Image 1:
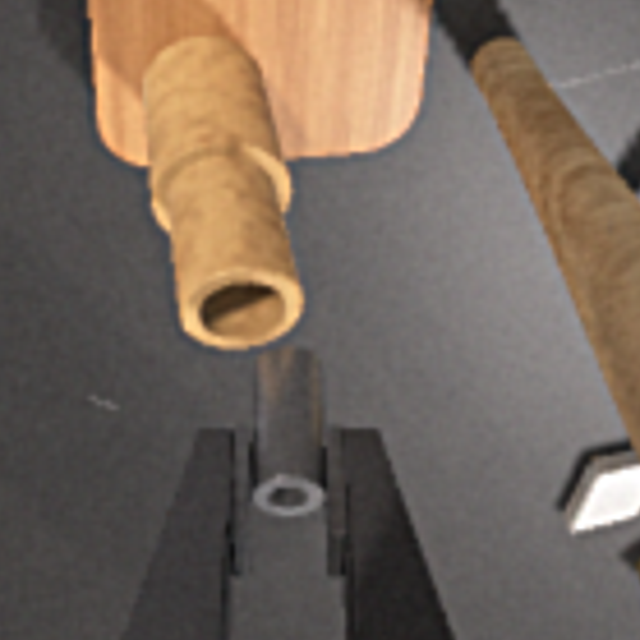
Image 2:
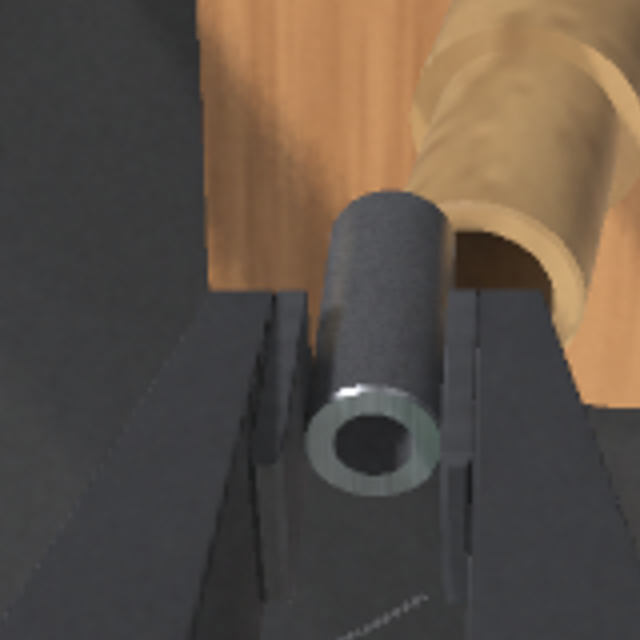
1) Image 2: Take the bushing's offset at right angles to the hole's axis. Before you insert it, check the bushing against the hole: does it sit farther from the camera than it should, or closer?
Closer

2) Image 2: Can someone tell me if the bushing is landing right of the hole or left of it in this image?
It's landing left of it.

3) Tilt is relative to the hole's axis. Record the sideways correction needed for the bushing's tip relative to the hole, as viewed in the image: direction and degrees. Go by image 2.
Right, 9°

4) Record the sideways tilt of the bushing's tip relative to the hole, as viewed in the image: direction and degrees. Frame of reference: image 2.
Left, 9°

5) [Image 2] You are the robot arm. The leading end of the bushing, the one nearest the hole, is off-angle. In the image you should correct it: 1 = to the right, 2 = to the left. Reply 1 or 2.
1
